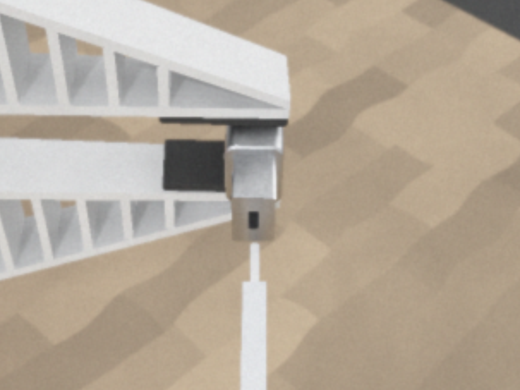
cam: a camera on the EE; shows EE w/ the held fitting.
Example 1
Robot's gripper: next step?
Shift the held fitting 5.6 mm towards the camera. Then push it straight in.
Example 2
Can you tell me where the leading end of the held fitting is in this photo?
(254, 250)
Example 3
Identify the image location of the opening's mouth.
(253, 220)
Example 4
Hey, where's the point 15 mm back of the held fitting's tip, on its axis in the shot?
(254, 313)
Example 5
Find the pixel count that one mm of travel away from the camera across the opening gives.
4.5
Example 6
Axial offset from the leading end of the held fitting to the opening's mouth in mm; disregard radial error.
1.5 mm
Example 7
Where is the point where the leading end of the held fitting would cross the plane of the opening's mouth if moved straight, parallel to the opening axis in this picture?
(254, 244)
